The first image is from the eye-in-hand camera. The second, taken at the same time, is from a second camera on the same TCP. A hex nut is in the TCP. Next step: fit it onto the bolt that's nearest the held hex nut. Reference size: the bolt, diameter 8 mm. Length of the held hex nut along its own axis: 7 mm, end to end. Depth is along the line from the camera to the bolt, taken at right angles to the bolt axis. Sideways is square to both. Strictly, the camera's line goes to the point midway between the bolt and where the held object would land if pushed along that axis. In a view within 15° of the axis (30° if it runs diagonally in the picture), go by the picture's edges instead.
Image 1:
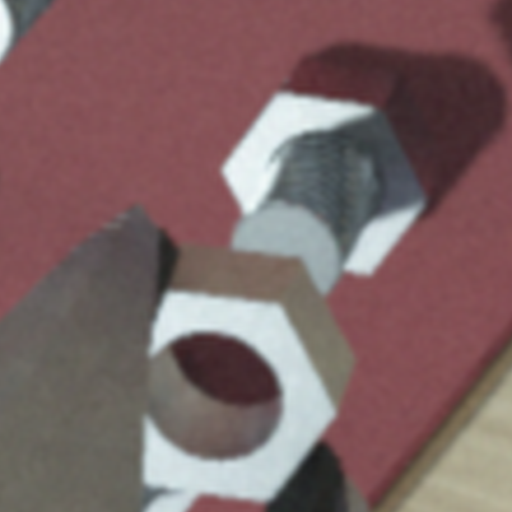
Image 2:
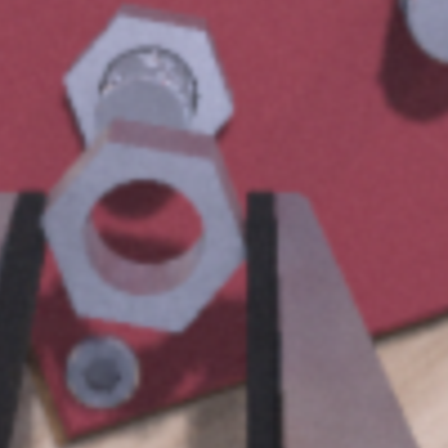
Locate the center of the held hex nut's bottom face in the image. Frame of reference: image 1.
x=237, y=343
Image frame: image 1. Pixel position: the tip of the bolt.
x=285, y=257
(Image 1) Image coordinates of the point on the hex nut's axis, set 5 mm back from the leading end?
x=219, y=381
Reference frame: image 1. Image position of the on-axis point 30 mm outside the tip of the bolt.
x=157, y=494
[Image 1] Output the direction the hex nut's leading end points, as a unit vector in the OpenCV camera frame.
[0.13, -0.27, 0.95]
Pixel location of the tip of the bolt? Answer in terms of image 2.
x=141, y=124
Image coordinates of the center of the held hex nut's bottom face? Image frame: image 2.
x=149, y=208
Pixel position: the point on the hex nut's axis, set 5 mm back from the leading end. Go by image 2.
x=145, y=229
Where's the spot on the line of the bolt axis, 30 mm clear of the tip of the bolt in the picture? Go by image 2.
x=118, y=221
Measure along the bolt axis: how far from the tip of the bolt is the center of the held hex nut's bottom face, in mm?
16.8 mm
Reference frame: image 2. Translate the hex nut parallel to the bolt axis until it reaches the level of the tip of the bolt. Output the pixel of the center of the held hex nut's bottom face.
x=159, y=155
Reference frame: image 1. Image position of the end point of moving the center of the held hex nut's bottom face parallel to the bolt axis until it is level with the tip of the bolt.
x=303, y=222
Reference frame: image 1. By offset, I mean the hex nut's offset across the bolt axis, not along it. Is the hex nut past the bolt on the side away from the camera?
No
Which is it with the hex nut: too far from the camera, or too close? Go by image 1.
Too close to the camera, 3.0 mm.
